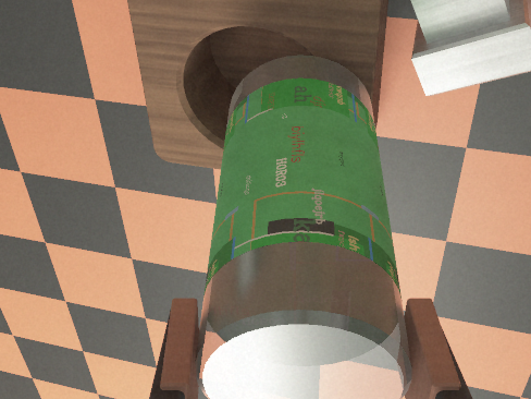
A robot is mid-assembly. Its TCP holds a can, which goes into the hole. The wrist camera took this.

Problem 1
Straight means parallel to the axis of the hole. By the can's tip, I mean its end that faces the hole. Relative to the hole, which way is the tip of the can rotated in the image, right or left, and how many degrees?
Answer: Left, 11 degrees
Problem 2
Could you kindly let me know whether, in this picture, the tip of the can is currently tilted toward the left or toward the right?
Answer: The tip is tilted toward the left.
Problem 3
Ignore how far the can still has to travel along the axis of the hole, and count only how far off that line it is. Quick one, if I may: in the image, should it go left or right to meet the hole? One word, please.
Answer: left
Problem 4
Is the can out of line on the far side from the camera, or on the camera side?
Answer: On the camera side, 6.2 mm.
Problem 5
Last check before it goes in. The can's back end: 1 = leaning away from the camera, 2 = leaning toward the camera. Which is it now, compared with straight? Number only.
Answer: 2
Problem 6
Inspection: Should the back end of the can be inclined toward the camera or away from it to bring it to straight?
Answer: The back end should be inclined 4° away from the camera.
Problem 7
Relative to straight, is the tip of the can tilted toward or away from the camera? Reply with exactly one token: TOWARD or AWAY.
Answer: AWAY
